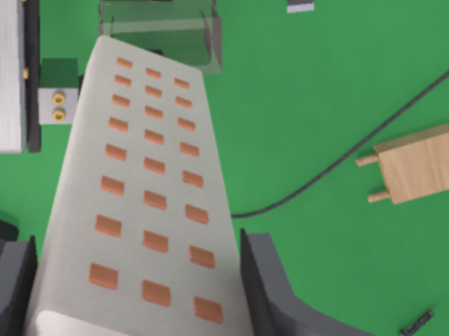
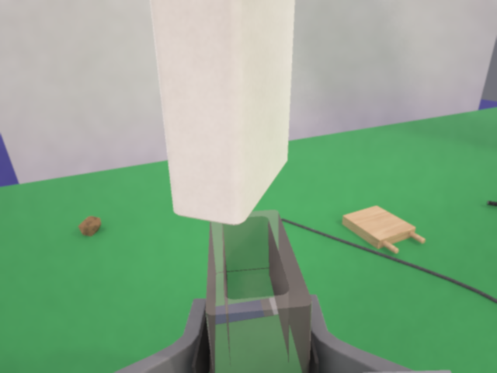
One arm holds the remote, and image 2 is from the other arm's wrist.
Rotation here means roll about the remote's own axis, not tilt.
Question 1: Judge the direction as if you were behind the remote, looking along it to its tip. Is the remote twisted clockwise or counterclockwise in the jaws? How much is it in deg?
clockwise, 24°
